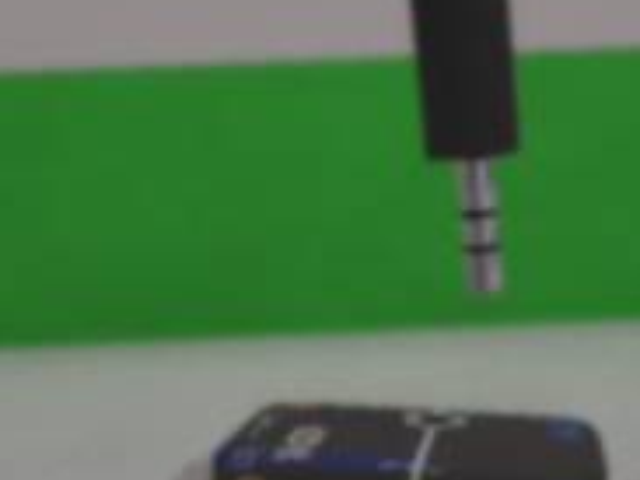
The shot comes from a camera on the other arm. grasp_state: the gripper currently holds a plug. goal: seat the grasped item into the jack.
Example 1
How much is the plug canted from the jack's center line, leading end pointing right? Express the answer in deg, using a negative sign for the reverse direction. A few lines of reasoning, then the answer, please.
Leading end at [485, 291]
20 mm back along its center line: [467, 92]
If it were straight, that would be at [493, 90]
The difference has a component of 26.5 px left
At about 10.19 px/mm, that's 26.5 / 10.19 = 2.6 mm
Its tail end leans asin(2.6 / 20) = 7° that way, so its leading end points right
Final answer: 7
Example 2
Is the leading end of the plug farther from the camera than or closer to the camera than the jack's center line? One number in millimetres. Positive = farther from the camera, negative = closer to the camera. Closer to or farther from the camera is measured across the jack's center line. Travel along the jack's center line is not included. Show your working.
Leading end at [485, 291], jack at [435, 419]
Gap along the axis ≈ 13.9 mm
Pushed straight in, it lands at [479, 425]
Its miss has a component of 4.0 px closer to the camera
Scale that way ≈ 2.17 px/mm
Offset = 4.0 / 2.17 = 1.8 mm
Final answer: -1.8
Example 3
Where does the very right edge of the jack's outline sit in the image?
[455, 420]
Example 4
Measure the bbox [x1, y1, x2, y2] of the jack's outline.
[416, 415, 454, 424]
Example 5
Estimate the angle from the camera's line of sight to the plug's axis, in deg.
76
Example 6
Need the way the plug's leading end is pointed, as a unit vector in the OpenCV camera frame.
[0.10, 0.96, 0.24]
